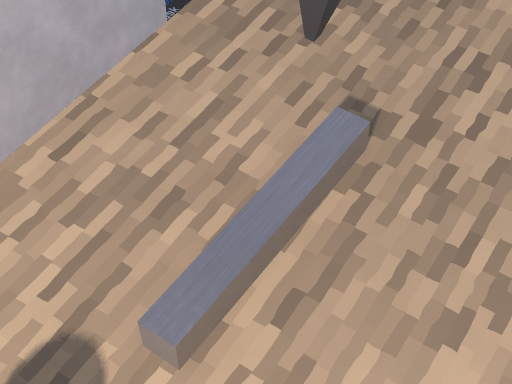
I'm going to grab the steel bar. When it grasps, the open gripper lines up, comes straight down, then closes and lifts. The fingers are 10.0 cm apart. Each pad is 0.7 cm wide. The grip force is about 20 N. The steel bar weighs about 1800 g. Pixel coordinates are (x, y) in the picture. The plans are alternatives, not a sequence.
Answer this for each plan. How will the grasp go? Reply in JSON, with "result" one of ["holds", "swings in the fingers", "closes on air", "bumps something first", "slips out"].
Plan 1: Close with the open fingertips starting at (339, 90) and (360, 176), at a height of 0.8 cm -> {"result": "slips out"}
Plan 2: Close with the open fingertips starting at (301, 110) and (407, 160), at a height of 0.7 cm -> {"result": "swings in the fingers"}
